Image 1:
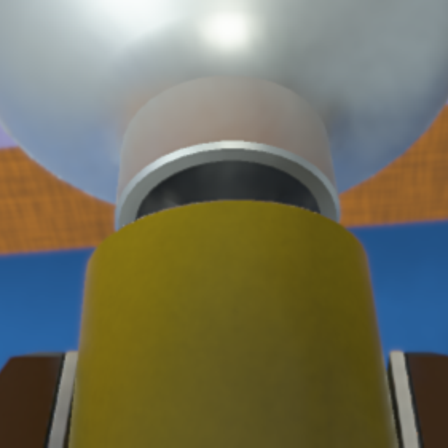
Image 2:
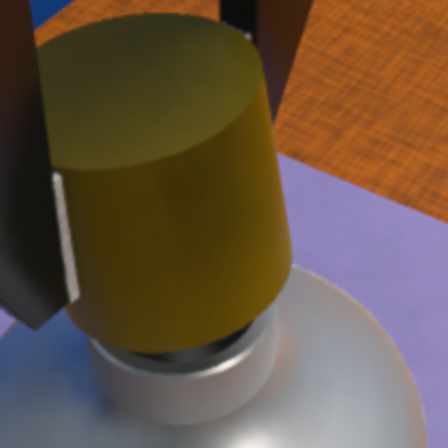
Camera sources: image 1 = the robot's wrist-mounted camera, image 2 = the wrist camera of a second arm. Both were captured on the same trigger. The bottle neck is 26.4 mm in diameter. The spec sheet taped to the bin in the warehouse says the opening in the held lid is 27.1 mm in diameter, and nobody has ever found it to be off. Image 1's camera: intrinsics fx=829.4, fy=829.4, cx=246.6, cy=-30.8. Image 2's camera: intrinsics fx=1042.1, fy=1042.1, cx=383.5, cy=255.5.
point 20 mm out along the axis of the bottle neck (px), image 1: [234, 394]
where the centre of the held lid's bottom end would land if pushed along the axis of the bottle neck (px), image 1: [226, 226]
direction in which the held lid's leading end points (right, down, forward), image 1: [-0.05, -0.69, 0.73]
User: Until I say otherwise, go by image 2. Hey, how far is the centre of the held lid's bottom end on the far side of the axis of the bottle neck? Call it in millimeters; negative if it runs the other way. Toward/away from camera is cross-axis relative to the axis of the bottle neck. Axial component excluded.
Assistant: 0
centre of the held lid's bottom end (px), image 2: [177, 266]
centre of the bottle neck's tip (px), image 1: [228, 225]
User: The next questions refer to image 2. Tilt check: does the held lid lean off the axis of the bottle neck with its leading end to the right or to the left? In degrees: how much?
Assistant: 7.0° right
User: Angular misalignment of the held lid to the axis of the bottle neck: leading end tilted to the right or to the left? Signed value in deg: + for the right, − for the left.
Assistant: 7.0
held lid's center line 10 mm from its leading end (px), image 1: [231, 367]
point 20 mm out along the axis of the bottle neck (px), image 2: [169, 195]
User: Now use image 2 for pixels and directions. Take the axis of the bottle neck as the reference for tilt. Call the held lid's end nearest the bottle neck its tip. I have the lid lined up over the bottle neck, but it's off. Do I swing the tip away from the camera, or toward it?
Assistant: Away from the camera.
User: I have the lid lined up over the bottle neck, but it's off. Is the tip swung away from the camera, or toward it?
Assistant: Toward the camera.
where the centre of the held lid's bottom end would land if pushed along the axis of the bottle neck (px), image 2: [180, 296]
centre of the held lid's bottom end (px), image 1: [227, 273]
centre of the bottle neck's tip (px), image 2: [180, 298]
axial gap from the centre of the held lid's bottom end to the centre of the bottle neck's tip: 6 mm
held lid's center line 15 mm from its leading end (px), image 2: [153, 178]
